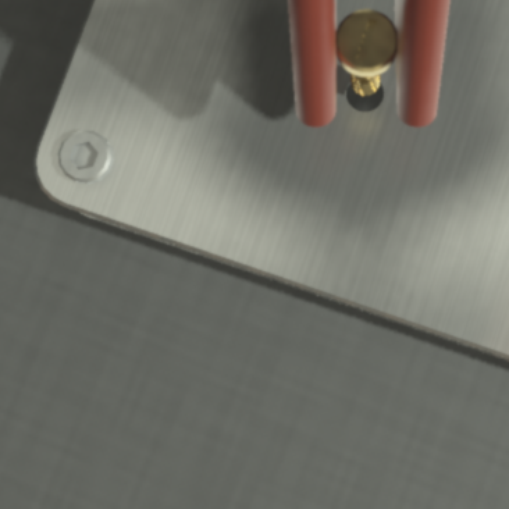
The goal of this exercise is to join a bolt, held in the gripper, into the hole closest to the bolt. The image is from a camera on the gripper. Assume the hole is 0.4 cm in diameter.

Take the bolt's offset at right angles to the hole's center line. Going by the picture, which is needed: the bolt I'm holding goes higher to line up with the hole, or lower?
lower

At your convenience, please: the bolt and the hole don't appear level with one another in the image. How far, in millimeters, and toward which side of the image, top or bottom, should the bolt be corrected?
Toward the bottom, 0.7 mm

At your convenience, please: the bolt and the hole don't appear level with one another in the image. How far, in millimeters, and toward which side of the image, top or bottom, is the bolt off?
Toward the top, 0.7 mm
